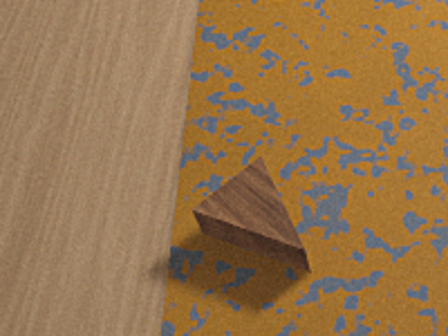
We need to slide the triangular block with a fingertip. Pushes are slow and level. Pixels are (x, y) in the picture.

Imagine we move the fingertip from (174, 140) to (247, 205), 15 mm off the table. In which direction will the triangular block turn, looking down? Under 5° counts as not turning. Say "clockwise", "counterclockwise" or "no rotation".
no rotation
